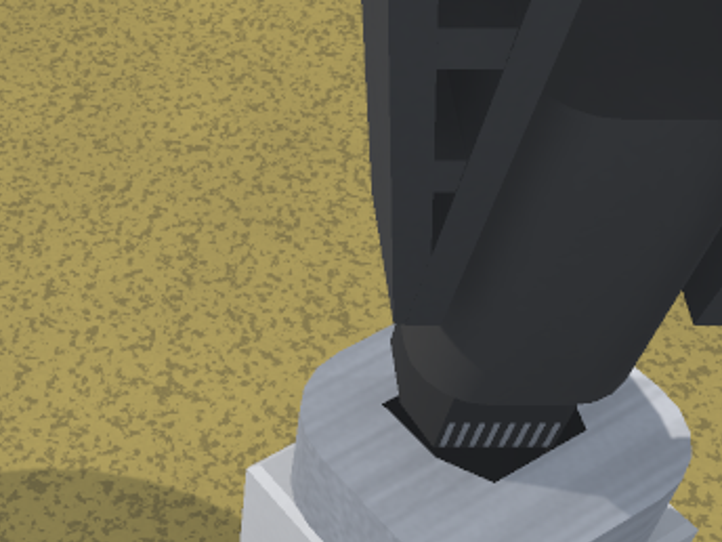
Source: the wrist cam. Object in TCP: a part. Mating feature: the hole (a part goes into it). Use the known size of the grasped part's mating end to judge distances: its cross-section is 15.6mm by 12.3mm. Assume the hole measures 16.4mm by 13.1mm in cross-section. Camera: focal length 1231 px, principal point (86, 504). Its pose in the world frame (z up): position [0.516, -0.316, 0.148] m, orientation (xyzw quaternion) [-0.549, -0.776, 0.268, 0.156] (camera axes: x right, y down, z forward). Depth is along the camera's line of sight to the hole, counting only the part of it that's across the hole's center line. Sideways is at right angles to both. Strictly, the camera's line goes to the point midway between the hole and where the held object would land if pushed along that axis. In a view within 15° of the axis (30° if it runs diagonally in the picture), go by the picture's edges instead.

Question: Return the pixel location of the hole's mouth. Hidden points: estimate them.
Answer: (492, 411)
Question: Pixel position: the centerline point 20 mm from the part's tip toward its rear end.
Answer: (549, 244)
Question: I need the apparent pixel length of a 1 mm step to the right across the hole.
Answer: 10.9
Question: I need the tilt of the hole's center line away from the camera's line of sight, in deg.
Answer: 42 degrees
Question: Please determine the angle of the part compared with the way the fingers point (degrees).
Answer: 0 degrees
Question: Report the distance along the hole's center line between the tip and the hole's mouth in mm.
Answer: 3 mm
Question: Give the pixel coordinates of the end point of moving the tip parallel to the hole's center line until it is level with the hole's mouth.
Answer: (473, 416)
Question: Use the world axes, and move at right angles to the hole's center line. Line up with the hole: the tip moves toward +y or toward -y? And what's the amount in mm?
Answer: +y, 2 mm
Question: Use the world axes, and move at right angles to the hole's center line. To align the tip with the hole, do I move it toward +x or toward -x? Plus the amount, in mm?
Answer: -x, 1 mm
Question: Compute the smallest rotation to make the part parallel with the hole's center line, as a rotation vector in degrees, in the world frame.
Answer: [4, -3, 0]
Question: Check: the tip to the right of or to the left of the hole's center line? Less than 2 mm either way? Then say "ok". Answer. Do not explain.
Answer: ok
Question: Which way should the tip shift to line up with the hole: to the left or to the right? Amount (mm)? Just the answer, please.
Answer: Right, 2 mm
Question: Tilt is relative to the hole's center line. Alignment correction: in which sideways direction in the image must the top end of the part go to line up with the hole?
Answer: Left
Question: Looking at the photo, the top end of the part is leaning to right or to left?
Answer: right
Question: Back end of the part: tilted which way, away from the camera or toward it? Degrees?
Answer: Toward the camera, 3°
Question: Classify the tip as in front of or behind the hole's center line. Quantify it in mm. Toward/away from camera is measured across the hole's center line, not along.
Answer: In front, 1 mm
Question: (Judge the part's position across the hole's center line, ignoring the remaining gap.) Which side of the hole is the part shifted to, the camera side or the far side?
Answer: The camera side, 1 mm.
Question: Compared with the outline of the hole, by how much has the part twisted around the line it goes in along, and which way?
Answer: Clockwise, 31°.
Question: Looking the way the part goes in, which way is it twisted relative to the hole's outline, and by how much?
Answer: Clockwise, 31°
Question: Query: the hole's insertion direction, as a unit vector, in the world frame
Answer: [0.00, 0.00, -1.00]
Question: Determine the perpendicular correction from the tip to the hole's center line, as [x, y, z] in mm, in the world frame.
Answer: [-1.2, 1.6, 0.0]
